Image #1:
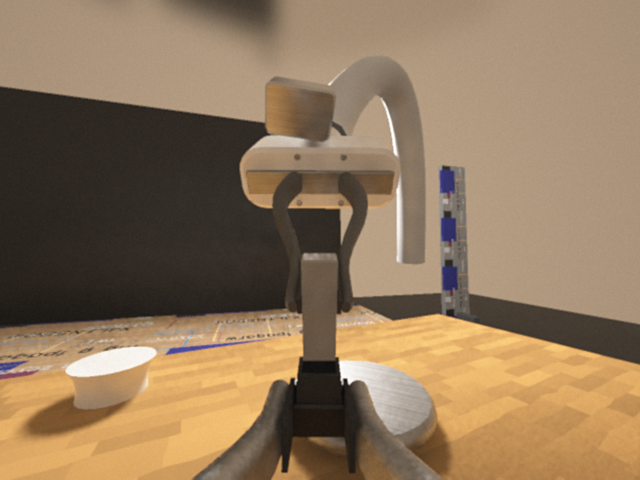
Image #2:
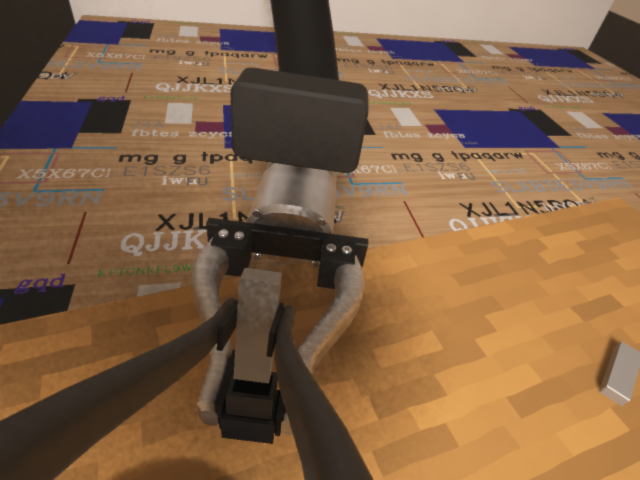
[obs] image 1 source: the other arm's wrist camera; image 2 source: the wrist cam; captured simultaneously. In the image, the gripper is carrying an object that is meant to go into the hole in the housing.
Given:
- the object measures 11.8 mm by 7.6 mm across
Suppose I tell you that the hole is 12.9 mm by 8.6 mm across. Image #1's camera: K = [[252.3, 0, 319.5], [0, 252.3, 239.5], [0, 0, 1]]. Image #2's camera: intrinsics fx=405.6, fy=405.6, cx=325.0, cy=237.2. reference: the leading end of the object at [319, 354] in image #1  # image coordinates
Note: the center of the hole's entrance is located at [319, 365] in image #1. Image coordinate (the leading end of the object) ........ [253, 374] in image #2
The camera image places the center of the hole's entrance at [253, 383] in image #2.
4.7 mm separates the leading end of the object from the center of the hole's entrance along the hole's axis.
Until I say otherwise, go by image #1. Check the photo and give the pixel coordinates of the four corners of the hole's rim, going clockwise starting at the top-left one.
[302, 358], [335, 359], [336, 373], [301, 373]

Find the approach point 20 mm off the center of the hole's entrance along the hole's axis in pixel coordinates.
[319, 315]

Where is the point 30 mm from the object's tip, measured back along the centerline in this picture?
[319, 281]

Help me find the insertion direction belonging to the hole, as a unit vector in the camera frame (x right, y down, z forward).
[-0.01, 0.99, 0.13]

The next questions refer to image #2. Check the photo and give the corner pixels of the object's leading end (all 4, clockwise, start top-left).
[239, 365], [270, 369], [267, 383], [235, 379]

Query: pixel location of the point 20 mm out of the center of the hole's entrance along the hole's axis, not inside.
[254, 343]

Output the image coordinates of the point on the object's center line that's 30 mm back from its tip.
[259, 300]

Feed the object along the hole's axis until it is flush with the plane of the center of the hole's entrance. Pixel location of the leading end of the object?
[252, 383]

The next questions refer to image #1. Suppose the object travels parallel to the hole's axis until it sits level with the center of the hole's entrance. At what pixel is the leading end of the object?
[319, 365]

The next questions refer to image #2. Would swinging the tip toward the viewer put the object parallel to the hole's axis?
no

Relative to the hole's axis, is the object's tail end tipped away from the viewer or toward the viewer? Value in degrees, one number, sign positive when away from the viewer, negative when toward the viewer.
8

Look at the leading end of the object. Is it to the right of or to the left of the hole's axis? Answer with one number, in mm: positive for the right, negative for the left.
-0.1

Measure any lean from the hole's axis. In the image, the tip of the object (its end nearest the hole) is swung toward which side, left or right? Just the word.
left

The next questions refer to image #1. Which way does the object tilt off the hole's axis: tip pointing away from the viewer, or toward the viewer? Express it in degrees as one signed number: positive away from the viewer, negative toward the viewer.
8

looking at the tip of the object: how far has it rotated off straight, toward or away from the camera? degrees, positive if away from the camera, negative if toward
+8°
